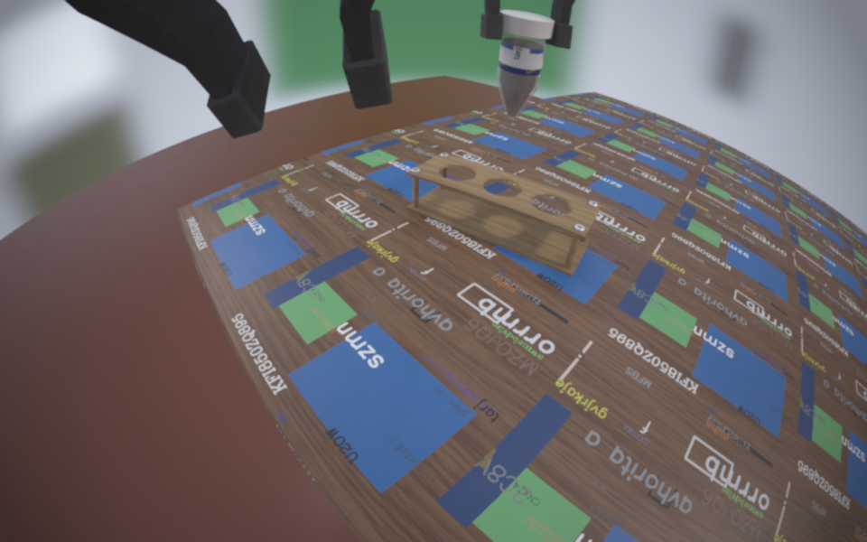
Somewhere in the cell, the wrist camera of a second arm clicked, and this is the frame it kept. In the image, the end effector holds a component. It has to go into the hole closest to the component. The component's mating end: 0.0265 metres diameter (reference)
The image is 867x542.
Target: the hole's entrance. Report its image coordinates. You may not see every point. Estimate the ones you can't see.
(502, 186)
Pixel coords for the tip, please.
(511, 115)
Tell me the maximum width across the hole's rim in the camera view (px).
39
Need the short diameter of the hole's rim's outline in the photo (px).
17
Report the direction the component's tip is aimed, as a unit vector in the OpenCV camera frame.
[-0.02, 0.64, 0.77]
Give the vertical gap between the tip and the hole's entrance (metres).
0.0524
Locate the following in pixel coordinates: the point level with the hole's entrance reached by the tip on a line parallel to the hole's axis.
(503, 184)
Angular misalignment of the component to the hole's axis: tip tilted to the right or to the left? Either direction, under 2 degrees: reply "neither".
left
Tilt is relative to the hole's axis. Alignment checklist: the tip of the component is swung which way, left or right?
left
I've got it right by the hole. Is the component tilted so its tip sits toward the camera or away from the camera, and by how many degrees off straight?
Tip away from the camera, 9.7°
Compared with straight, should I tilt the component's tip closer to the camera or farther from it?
Closer to the camera.
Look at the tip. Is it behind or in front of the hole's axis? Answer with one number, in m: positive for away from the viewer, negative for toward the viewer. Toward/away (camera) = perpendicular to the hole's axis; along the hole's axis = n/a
+0.0024
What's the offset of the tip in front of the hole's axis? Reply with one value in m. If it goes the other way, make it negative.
-0.0024
